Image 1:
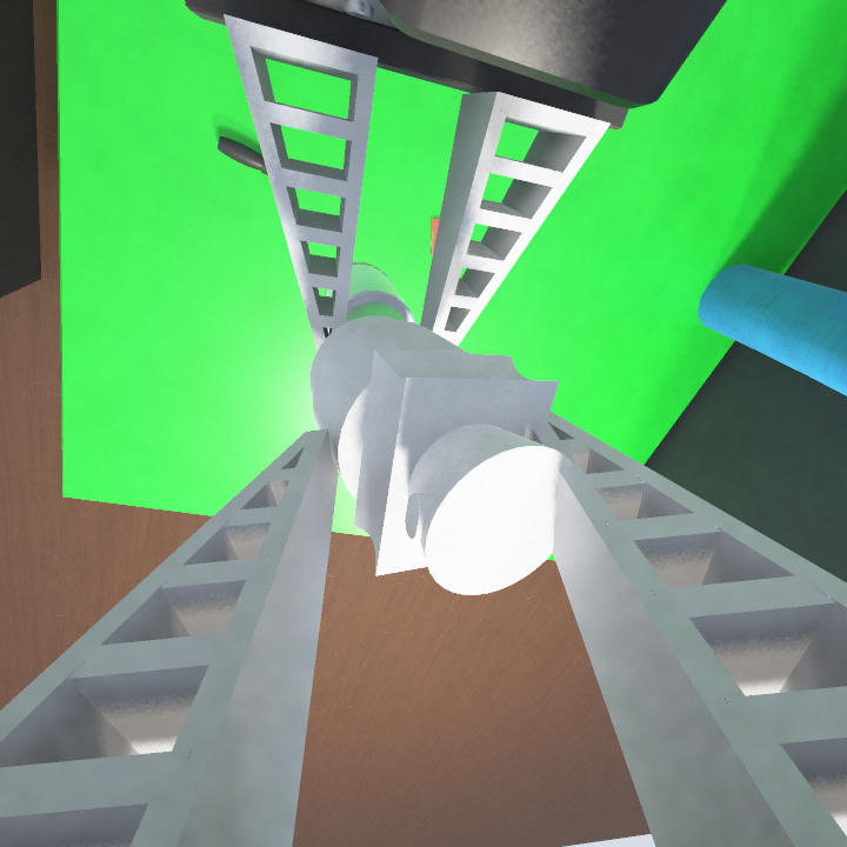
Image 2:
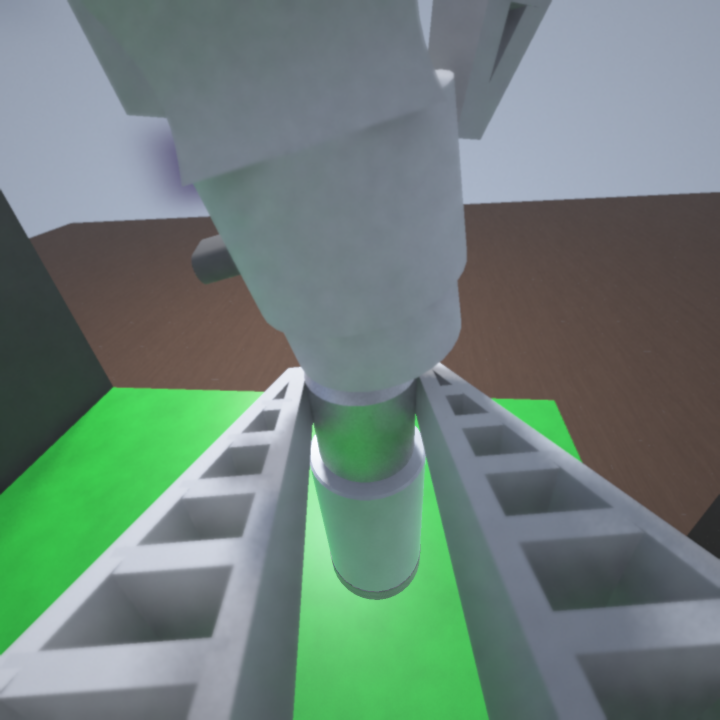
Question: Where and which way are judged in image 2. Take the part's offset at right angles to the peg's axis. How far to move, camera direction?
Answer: 1.2 mm toward the camera.
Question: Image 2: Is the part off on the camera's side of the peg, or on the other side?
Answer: the other side
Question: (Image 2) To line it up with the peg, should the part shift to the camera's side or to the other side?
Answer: the camera's side
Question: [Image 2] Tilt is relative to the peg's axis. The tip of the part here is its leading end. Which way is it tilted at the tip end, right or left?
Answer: right
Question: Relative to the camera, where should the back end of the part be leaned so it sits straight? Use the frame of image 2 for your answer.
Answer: Away from the camera
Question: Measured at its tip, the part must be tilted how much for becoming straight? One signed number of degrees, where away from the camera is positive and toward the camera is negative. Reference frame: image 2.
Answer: -5°
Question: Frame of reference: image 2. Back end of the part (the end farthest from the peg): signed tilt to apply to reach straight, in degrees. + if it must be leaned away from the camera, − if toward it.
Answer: 5°
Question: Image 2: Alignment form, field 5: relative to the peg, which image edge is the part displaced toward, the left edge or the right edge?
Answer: Right edge
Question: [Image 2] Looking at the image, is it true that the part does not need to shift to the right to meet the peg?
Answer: Yes
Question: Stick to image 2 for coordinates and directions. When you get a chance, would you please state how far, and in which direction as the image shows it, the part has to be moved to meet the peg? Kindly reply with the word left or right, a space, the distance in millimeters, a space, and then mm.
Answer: left 4.0 mm
